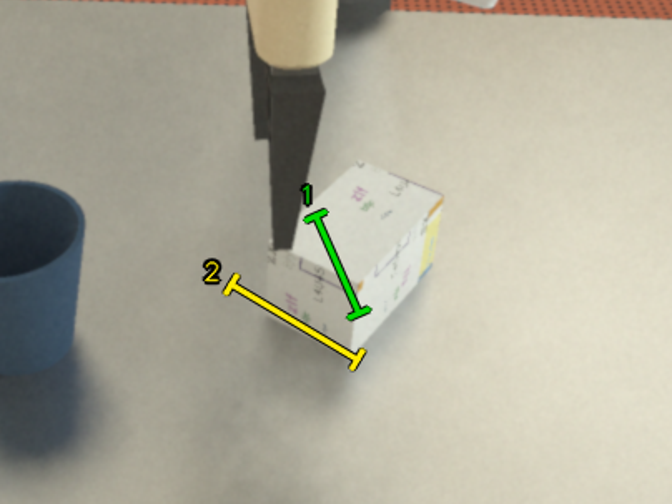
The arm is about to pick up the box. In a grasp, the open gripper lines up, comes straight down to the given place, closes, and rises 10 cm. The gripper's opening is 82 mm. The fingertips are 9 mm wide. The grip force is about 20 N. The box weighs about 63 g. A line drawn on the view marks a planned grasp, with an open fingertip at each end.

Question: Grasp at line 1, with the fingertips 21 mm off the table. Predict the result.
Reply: A finger hits the box on the way in.
